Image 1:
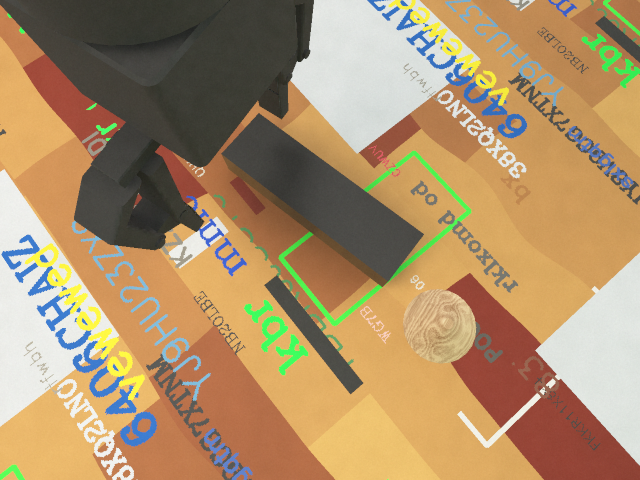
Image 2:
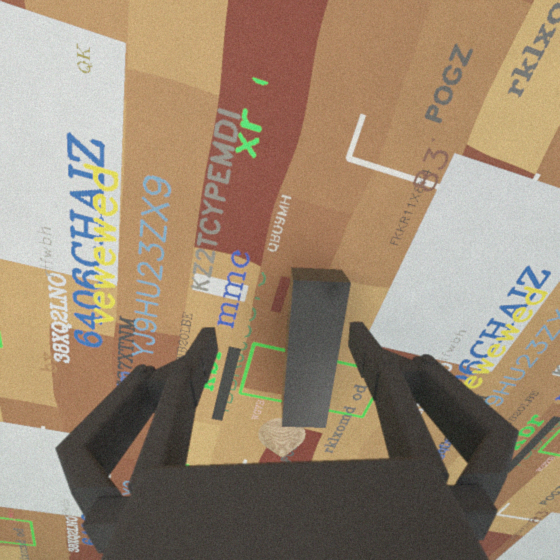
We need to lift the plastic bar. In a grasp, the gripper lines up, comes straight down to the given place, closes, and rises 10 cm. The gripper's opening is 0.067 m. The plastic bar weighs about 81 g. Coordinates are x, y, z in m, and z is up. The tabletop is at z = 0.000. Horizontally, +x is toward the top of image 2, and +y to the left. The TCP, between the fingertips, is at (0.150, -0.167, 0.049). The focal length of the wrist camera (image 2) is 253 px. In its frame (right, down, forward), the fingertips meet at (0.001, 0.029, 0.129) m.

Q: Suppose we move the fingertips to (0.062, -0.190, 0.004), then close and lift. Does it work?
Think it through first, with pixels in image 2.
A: Open fingertips: (268, 397) and (351, 394)
Their height above the table: 0.004 m
Way in: clear.
The fingers overlap it by 0.018 m from their tips.
Width at the pads: 0.033 m
Once gripped, the pads press on it head-on.
Weight: about 81 g
Center of mass: (309, 353), 0.048 m horizontally from the middle of where it's gripped
The pads can hold that.
Answer: Yes.

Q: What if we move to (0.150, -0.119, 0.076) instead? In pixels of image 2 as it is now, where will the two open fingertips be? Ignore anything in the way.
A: (83, 380) and (247, 374)

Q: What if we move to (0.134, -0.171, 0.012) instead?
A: (237, 325) and (337, 321)

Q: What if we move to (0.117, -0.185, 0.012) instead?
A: (258, 347) and (355, 344)

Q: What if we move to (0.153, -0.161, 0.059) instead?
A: (198, 346) and (342, 341)

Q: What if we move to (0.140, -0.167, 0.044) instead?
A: (220, 349) and (344, 345)

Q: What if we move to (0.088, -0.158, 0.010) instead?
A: (223, 378) and (313, 375)

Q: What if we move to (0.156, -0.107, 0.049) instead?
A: (95, 330) and (229, 325)

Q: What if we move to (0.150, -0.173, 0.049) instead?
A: (228, 338) and (359, 333)
